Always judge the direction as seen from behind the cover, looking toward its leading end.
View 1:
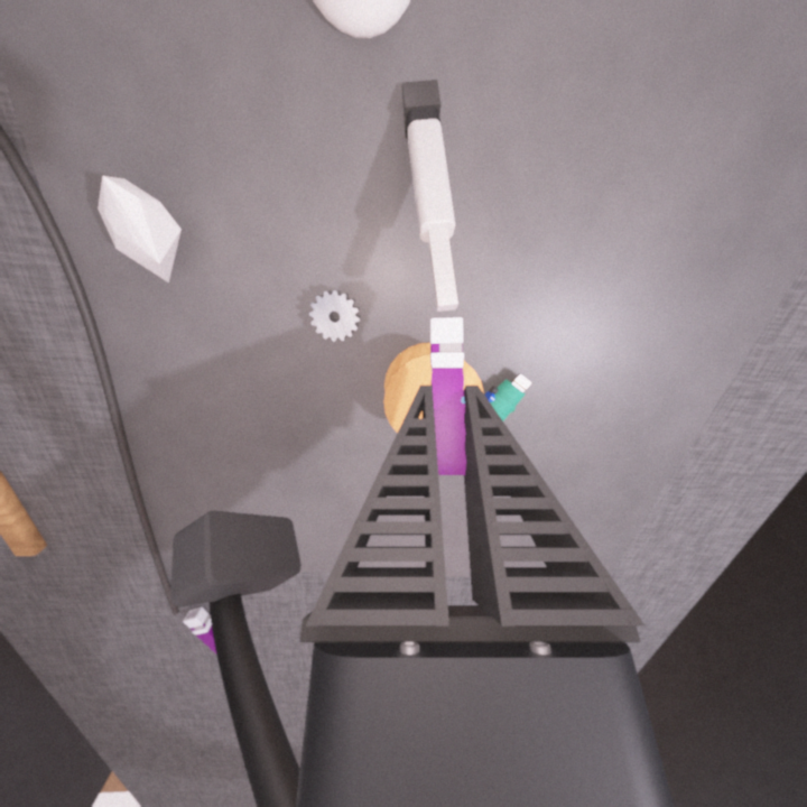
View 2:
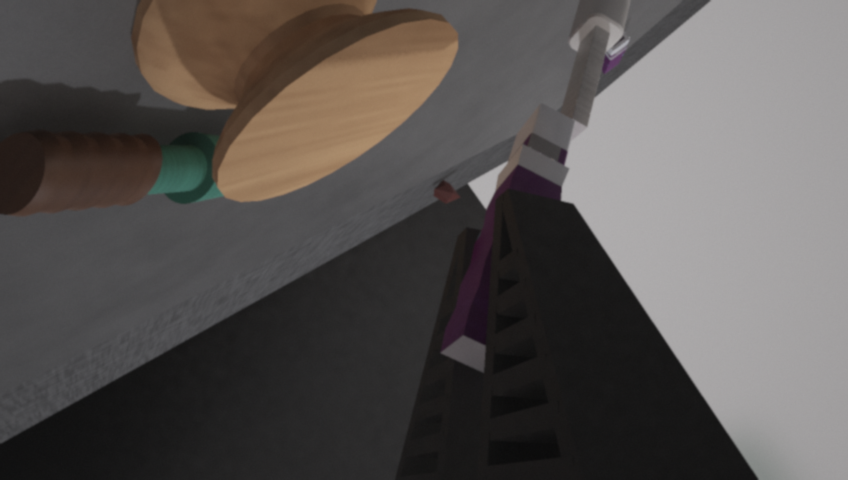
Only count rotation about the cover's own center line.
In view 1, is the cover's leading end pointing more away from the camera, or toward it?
away
